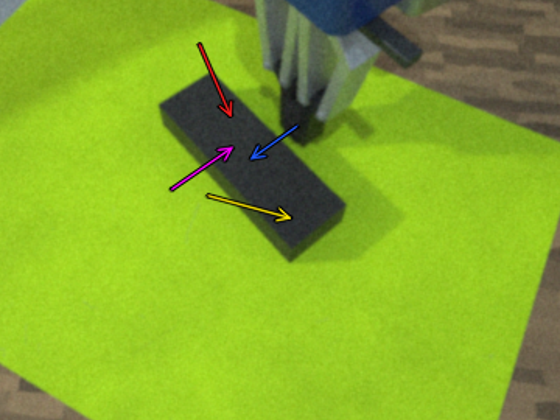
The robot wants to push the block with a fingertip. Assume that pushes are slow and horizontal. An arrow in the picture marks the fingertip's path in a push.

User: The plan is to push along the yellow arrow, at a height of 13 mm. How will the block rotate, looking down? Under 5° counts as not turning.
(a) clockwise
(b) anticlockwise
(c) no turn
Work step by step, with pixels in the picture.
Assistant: The push goes from [208, 195] to [289, 217].
In the picture, it goes mostly right.
The center of mass is at [248, 161].
The push's line passes below the center of mass.
Pushing right, below the center of mass, turns it counterclockwise.
Answer: b
